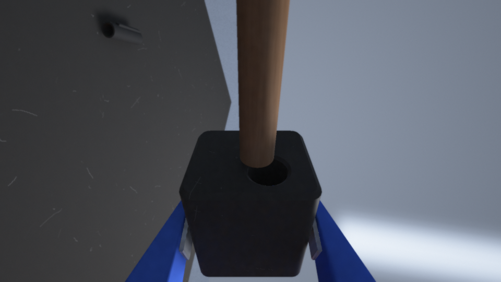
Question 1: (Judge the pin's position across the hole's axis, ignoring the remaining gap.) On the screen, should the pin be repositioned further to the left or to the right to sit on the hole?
It should be repositioned further to the right.
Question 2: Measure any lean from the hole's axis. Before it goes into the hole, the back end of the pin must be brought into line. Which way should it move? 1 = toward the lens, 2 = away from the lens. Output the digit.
2
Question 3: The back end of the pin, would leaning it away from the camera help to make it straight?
Yes
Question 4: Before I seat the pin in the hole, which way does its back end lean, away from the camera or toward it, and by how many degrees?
Toward the camera, by 2 degrees.
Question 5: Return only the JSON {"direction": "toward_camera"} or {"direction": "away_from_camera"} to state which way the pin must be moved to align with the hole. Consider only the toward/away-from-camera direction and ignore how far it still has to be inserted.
{"direction": "toward_camera"}
